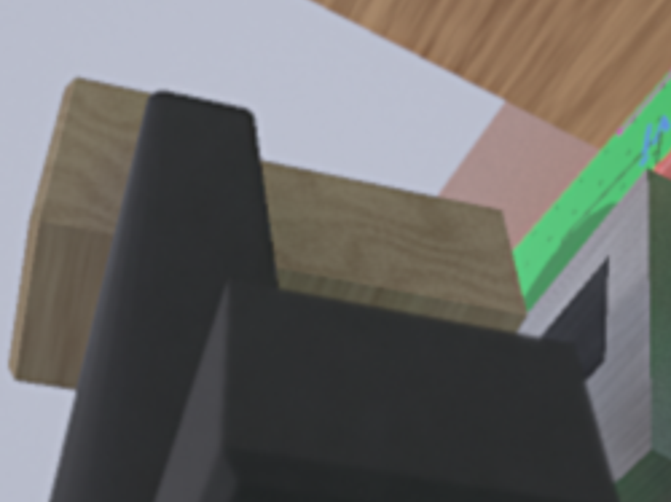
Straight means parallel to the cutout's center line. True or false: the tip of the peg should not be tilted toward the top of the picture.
True
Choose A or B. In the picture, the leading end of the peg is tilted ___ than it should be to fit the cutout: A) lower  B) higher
B
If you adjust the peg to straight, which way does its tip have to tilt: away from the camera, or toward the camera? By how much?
Toward the camera, 9 degrees
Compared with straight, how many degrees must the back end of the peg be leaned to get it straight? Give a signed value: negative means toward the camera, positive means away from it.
+9°
